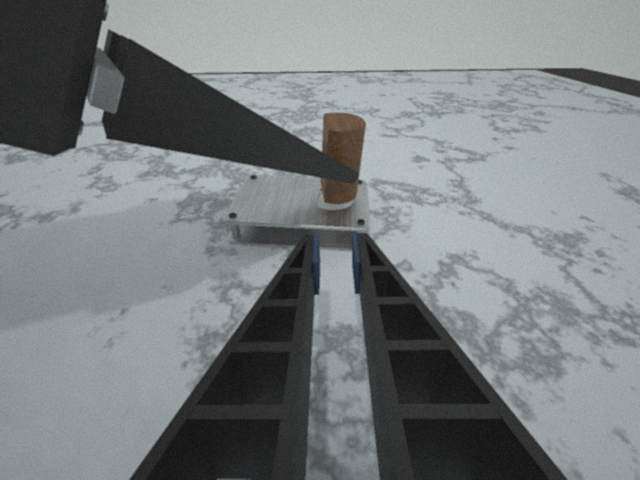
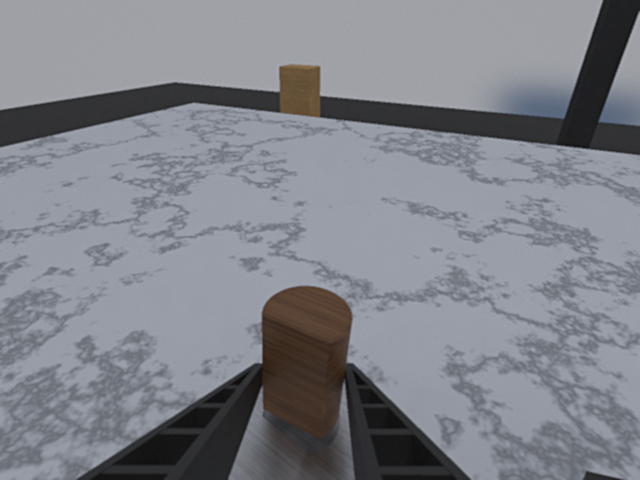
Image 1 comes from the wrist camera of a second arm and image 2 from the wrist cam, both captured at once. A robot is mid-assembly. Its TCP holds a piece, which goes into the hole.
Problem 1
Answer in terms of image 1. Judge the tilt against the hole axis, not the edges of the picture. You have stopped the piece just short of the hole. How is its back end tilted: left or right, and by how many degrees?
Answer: Right, 2°
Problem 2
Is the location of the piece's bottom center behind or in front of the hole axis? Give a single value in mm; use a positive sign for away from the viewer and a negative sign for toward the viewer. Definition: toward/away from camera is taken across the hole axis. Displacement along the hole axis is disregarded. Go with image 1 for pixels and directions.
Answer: 1.2
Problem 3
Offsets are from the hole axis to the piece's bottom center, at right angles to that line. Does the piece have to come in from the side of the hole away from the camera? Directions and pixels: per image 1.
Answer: Yes
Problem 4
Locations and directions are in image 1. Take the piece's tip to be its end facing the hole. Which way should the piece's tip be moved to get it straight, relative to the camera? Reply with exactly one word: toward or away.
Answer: toward
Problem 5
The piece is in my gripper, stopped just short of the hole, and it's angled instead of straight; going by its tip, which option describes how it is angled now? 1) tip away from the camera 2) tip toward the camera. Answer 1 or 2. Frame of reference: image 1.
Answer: 1
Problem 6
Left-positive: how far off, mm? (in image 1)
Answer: -1.8 mm
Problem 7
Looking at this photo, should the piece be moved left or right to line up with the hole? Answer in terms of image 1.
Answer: It should be moved left.
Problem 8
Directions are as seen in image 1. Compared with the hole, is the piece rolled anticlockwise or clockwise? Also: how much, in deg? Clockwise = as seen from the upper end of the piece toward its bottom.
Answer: 10 degrees anticlockwise
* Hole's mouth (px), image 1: (331, 197)
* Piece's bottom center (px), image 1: (334, 192)
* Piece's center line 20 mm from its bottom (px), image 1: (337, 163)
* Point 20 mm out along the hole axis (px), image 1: (332, 168)
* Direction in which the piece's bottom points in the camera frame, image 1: [-0.04, 0.77, 0.64]
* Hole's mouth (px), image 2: (301, 417)
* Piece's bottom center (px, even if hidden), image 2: (301, 407)
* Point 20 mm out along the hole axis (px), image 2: (300, 380)
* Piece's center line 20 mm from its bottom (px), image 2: (303, 369)
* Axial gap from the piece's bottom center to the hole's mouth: 3.0 mm
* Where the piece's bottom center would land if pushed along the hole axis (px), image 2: (301, 412)
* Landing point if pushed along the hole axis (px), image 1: (334, 197)
